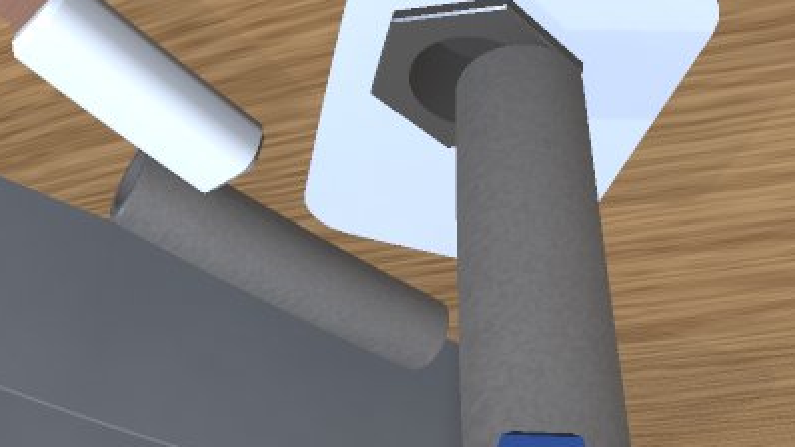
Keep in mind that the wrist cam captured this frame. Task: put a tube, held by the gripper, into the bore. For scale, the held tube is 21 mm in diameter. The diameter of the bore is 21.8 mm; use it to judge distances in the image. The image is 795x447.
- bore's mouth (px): (473, 84)
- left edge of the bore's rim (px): (408, 76)
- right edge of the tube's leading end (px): (582, 94)
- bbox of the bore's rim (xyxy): [408, 36, 538, 127]
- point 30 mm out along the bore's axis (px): (452, 236)
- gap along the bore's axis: 1.4 mm
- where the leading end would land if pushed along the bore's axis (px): (520, 85)
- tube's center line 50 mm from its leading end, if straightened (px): (495, 373)
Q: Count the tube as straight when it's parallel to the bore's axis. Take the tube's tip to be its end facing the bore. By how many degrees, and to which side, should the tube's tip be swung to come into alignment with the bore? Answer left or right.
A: 6.4 degrees, right
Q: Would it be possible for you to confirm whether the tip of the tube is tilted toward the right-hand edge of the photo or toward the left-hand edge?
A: It is tilted toward the left-hand edge.
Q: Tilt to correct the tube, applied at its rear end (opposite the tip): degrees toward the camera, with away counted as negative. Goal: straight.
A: -2.1°
